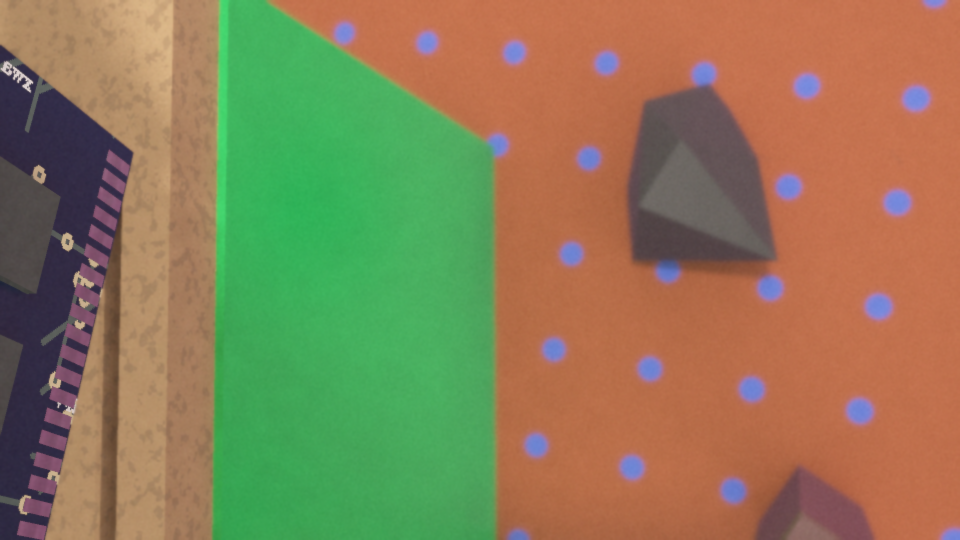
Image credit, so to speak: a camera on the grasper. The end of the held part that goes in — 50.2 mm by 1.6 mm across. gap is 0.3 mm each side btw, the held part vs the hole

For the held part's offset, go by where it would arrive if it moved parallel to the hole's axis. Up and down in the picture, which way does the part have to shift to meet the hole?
Down

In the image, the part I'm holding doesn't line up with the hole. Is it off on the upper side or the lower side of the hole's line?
upper

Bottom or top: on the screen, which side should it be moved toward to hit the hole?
bottom

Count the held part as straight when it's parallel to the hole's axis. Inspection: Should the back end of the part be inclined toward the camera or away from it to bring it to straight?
The back end should be inclined 2° away from the camera.

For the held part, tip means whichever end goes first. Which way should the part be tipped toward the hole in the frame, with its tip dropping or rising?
rising

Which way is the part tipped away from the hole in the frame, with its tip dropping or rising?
dropping

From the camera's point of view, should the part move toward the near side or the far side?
Toward the far side.

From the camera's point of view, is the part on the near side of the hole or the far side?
The near side.

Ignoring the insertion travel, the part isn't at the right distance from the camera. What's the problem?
It's too close to the camera.
